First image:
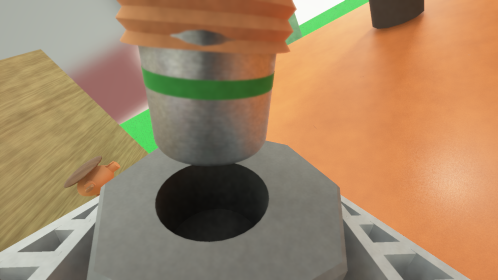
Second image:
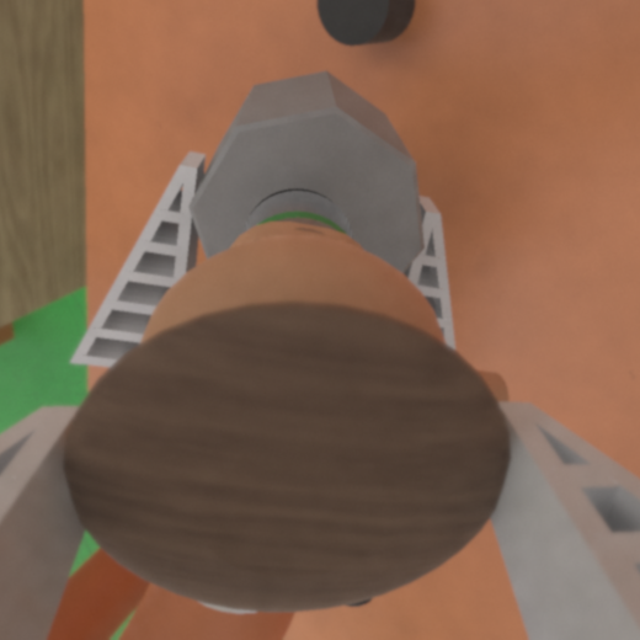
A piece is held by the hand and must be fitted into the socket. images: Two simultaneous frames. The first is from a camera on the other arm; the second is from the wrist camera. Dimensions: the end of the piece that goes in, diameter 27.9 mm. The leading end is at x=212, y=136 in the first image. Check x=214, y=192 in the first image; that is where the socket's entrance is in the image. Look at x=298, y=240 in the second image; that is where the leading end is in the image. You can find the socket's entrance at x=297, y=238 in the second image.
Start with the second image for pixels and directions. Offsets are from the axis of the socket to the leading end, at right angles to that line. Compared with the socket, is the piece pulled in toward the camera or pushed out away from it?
Pulled in

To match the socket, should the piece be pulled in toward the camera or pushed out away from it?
Pushed out

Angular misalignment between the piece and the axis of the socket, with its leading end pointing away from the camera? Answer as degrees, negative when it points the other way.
0
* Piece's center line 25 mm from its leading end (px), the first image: x=210, y=28
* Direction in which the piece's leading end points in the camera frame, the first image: [-0.07, 0.88, 0.48]
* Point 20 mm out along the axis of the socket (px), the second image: x=297, y=271
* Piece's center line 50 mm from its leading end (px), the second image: x=297, y=363
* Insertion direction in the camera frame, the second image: [-0.07, -0.50, 0.86]
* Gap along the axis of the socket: 13.9 mm
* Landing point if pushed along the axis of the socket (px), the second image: x=298, y=219
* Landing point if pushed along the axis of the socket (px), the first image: x=213, y=178
